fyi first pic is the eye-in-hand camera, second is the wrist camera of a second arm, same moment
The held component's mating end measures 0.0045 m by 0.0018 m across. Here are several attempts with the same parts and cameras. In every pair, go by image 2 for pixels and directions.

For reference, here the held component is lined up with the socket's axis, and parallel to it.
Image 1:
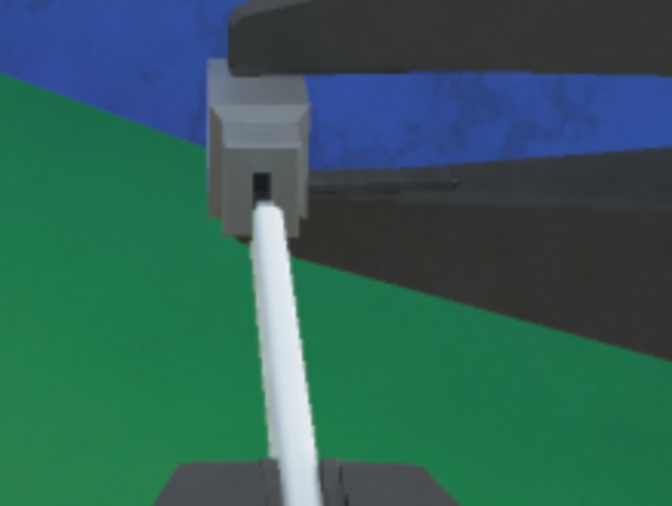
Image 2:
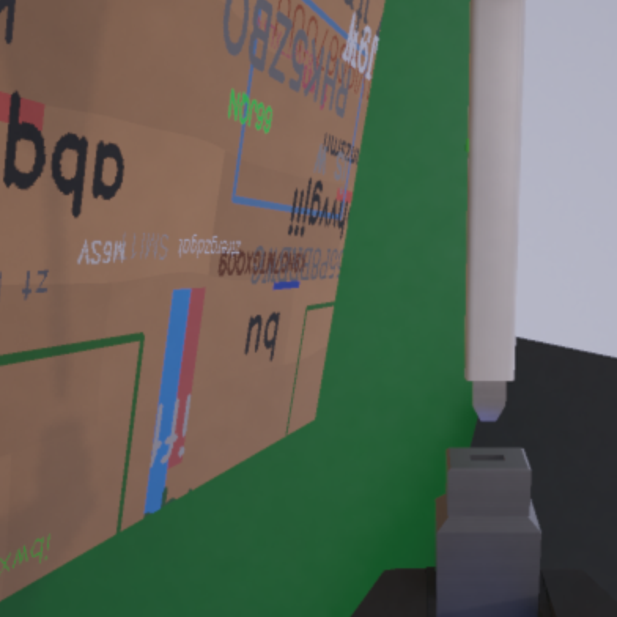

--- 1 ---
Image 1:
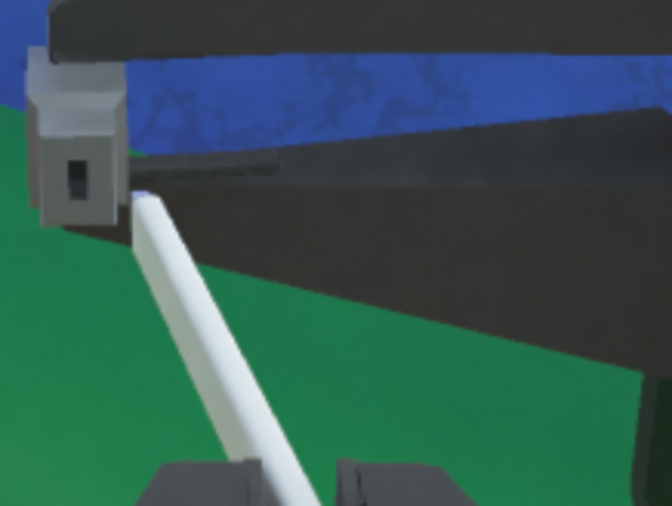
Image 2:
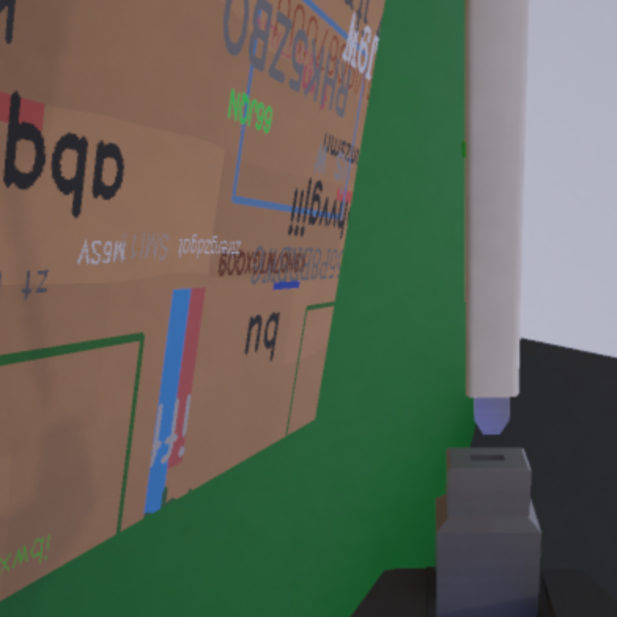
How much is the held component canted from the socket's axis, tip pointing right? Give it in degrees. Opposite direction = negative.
0.6
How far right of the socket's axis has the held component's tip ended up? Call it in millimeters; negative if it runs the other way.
0
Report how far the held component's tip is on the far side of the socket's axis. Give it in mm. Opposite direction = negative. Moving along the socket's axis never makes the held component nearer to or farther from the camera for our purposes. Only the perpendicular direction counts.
-6
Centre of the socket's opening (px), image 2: (487, 457)
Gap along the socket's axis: 6 mm

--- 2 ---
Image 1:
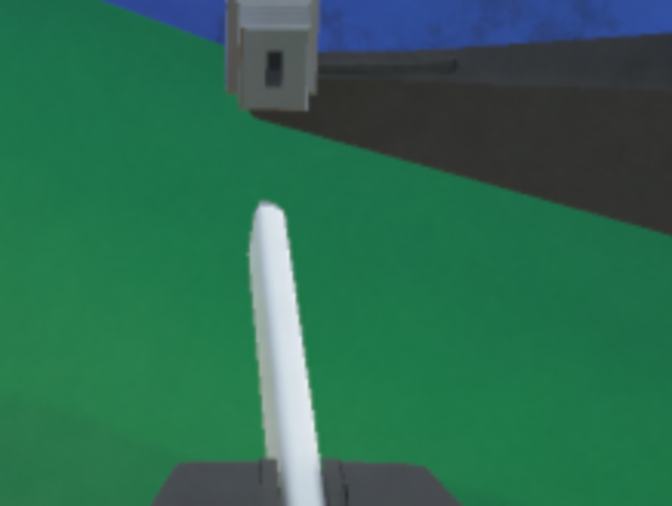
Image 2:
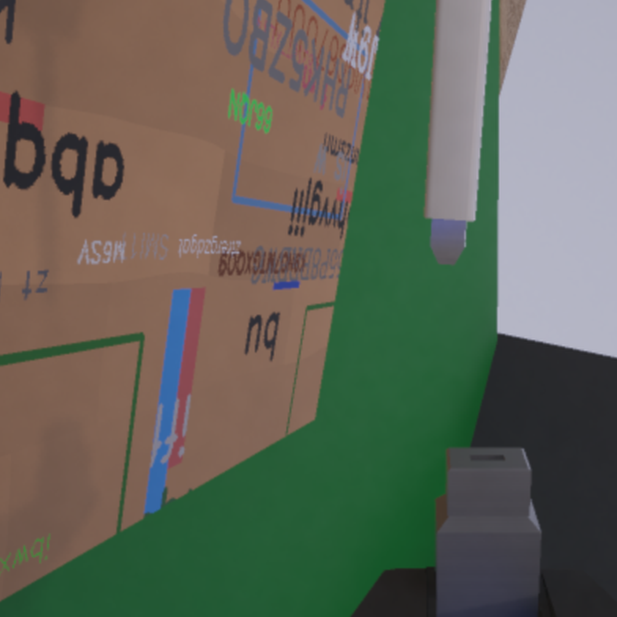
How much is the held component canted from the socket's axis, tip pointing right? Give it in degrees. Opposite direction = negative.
-3.3
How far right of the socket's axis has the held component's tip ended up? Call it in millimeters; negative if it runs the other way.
-6
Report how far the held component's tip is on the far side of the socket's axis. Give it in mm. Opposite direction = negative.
2
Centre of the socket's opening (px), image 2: (487, 457)
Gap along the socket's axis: 27 mm

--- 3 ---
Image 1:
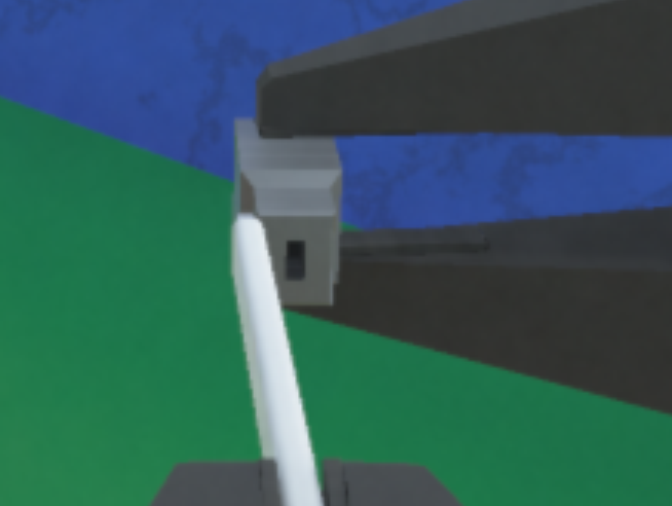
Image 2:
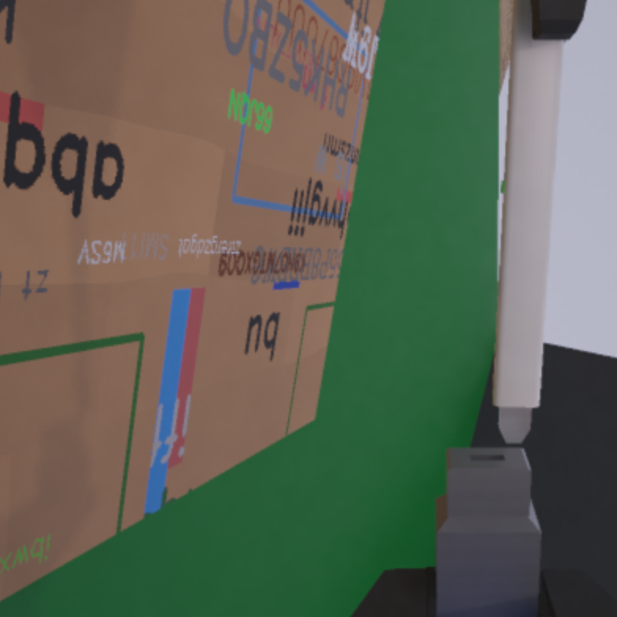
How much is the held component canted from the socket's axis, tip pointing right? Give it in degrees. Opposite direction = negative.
-1.4
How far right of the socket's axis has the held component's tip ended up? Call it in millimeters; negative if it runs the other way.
4
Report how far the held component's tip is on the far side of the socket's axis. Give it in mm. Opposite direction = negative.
6
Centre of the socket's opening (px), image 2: (487, 457)
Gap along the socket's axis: 0 mm

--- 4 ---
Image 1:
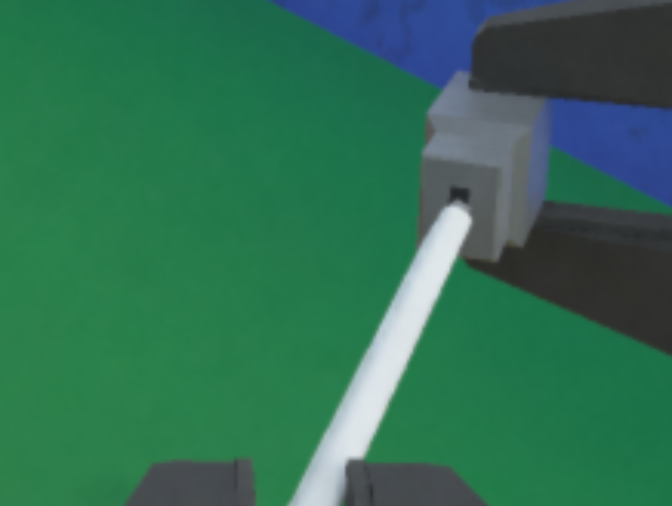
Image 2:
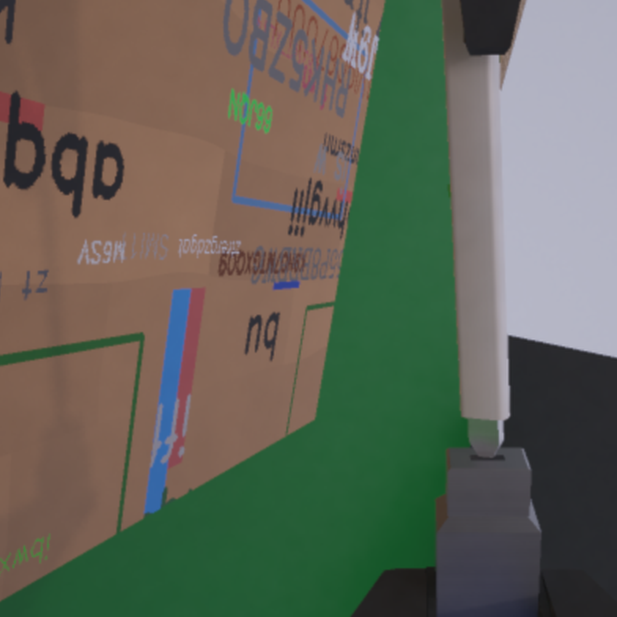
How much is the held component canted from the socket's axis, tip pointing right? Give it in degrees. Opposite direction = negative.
3.3
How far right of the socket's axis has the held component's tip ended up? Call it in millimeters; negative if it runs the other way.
0
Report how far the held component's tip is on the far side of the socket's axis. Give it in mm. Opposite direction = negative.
0
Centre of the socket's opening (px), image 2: (487, 457)
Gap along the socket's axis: 0 mm
